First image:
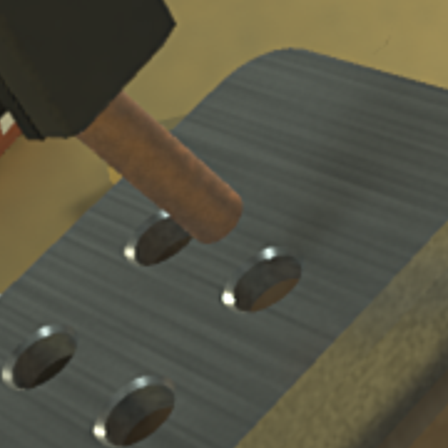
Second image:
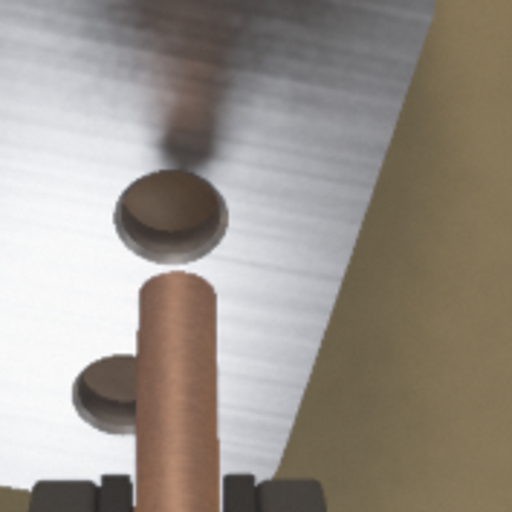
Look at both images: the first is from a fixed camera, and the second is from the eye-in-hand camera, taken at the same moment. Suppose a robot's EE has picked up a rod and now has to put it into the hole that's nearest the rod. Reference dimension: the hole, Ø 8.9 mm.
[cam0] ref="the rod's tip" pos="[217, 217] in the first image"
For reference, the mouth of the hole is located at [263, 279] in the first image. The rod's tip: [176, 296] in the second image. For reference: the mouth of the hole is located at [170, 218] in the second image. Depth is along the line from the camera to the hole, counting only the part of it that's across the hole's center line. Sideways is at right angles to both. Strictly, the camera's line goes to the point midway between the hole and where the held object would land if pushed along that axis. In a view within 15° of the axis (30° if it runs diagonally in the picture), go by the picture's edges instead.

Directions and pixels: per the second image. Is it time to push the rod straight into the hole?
Not yet. Swing the rod's back end 13.2° closer to the camera, pivoting on its tip. Then push it straight in.

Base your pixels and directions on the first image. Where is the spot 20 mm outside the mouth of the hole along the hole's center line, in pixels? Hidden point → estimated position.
[176, 151]

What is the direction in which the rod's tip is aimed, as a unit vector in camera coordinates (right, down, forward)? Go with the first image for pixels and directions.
[0.51, 0.48, 0.72]

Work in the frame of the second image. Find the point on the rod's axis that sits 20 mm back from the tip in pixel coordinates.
[177, 490]

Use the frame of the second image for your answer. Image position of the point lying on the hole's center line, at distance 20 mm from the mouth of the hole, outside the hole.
[170, 356]

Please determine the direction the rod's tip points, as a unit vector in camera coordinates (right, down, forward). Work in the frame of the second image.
[-0.01, -0.79, 0.61]

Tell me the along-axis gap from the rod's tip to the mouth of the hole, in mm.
10.8 mm

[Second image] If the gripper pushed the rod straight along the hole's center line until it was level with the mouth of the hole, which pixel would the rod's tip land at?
[176, 225]

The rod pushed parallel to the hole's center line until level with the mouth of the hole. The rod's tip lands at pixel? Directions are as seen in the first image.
[263, 284]

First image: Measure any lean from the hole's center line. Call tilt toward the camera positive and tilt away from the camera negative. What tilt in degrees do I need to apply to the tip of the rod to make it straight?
+7.2°

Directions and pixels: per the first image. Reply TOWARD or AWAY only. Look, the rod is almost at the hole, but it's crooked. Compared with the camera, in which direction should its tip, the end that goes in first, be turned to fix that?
TOWARD

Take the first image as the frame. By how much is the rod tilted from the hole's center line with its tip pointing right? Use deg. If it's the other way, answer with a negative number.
11.1

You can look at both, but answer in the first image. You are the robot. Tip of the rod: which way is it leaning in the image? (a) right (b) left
a
